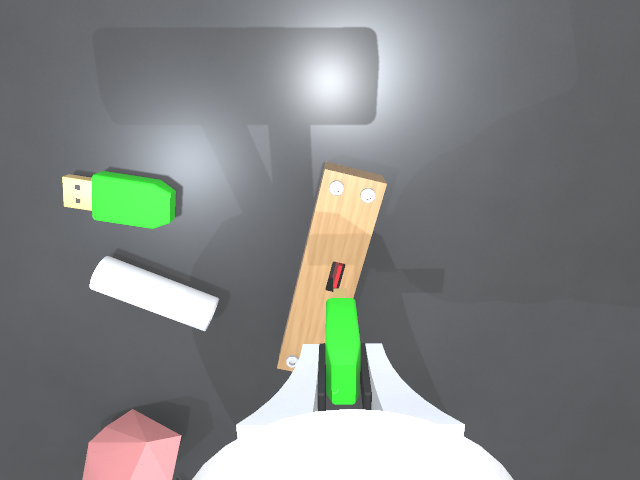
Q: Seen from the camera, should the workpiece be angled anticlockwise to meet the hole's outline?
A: No

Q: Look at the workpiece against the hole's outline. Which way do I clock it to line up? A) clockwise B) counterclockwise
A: A

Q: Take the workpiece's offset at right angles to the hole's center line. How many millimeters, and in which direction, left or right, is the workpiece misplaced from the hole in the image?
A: 1.3 mm, right

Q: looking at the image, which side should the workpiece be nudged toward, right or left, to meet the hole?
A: left

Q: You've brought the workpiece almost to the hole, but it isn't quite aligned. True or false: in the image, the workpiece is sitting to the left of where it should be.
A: False

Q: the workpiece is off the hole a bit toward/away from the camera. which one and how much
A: away, 0.9 mm

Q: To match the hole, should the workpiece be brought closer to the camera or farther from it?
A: Closer

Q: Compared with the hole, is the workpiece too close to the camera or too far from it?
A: Too far
